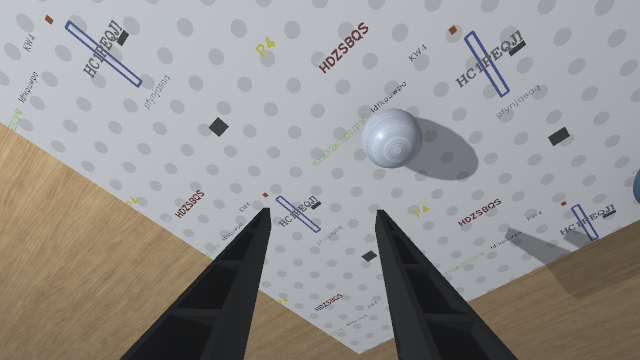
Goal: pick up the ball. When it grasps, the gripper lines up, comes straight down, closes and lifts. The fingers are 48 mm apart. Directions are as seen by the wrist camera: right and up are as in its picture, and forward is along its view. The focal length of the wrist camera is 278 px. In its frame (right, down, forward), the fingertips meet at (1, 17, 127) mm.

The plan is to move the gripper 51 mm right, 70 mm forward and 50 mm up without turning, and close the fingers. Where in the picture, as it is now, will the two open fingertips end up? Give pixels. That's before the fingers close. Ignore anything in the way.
(359, 133) and (427, 133)

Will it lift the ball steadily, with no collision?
Yes.

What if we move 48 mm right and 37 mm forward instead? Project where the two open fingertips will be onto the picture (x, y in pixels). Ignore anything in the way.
(363, 208) and (444, 210)

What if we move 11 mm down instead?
(270, 241) and (375, 243)

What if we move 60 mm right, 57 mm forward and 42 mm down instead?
(376, 268) and (449, 270)

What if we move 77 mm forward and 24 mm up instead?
(289, 170) and (354, 171)
